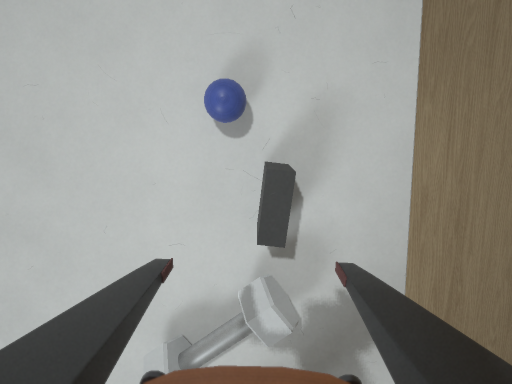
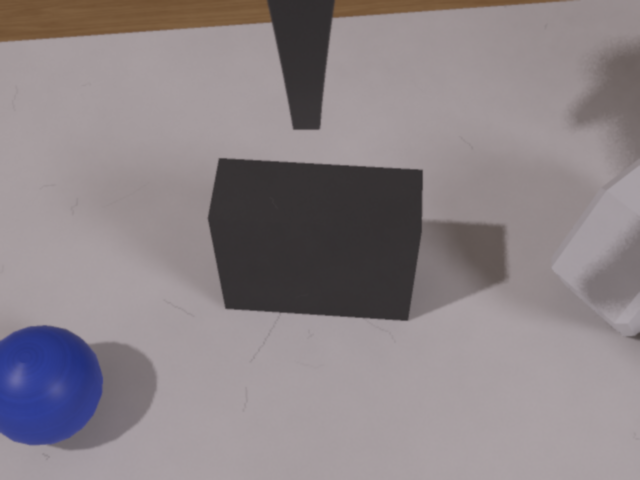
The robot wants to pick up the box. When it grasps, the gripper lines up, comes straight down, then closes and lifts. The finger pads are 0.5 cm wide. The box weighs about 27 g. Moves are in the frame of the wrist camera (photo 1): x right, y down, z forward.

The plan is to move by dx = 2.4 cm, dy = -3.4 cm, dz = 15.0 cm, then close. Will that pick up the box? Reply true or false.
true

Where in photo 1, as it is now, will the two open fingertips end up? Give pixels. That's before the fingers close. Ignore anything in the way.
[239, 193] and [317, 195]

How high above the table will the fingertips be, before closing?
1.4 cm
